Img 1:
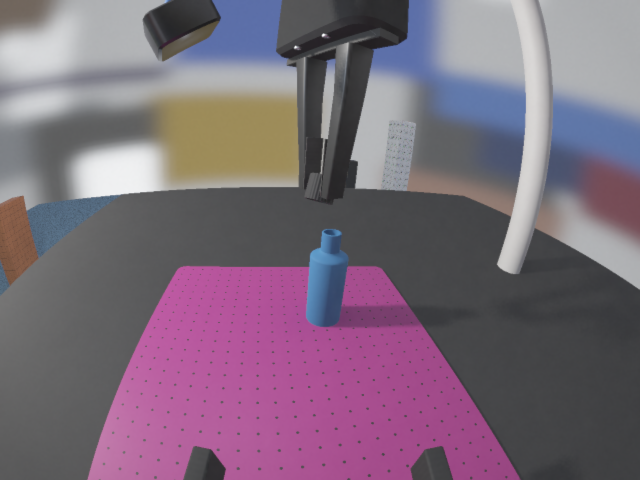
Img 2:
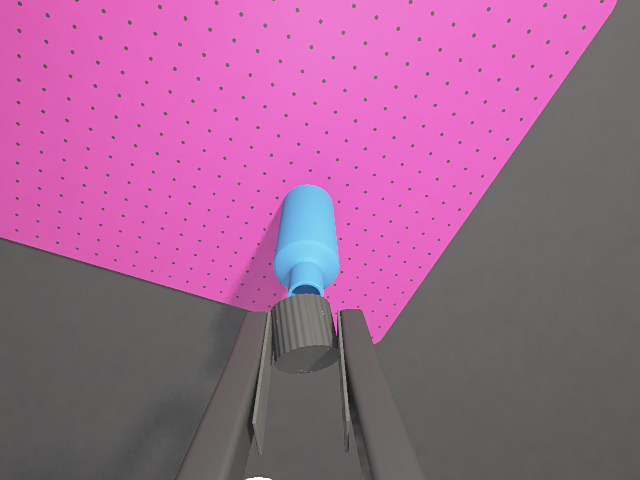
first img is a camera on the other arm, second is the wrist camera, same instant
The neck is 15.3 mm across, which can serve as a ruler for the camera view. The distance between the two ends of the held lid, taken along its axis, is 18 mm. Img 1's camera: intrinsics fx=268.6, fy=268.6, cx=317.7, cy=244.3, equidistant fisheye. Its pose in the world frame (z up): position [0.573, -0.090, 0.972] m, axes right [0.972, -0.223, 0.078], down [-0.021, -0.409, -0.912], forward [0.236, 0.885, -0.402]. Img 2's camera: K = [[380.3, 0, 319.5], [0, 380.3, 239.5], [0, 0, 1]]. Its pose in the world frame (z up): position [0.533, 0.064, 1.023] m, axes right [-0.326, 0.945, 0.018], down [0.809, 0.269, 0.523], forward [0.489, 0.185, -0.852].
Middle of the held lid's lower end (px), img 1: (318, 201)
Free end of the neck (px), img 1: (332, 232)
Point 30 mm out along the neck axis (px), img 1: (335, 194)
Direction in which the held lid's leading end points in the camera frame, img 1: [-0.25, 0.96, 0.10]
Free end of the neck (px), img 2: (305, 296)
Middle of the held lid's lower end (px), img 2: (300, 310)
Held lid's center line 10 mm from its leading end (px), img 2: (304, 337)
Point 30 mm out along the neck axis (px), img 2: (304, 351)
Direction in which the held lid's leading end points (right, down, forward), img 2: [-0.17, -0.75, 0.64]
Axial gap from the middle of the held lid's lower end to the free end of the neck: 26.3 mm
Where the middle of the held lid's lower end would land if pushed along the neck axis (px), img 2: (301, 265)
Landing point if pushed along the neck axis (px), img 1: (315, 235)
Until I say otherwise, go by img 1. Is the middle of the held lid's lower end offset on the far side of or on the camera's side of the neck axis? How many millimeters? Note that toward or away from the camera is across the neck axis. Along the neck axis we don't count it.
10.1 mm to the camera's side
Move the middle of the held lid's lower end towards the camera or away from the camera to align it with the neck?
Away
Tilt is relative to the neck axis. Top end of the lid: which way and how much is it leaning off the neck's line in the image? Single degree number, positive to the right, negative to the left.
9°
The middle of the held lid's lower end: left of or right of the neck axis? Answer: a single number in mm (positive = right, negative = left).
-12.2
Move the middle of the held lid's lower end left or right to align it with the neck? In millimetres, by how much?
12.2 mm right
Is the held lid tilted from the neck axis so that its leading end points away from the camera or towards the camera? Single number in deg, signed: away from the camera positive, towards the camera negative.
-18
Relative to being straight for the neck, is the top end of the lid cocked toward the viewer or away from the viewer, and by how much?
Away from the viewer, 18°
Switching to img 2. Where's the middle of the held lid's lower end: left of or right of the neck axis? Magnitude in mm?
2.0 mm left
